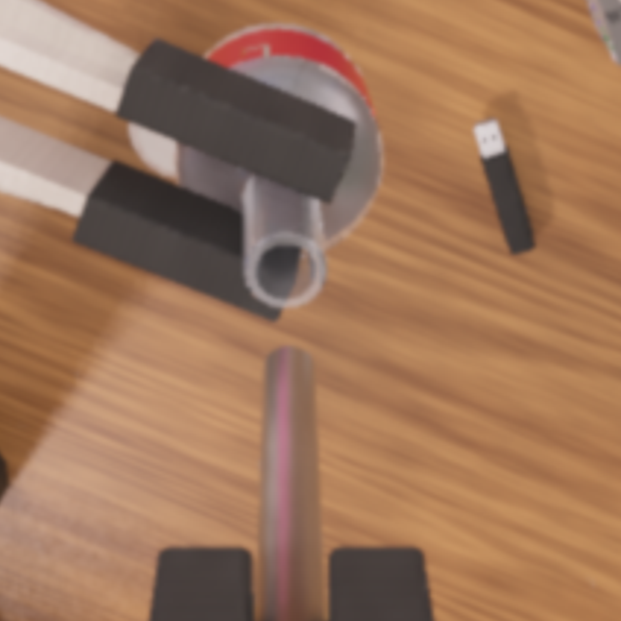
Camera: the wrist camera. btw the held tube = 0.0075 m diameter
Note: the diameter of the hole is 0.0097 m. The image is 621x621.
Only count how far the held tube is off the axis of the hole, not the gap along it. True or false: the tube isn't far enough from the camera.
False
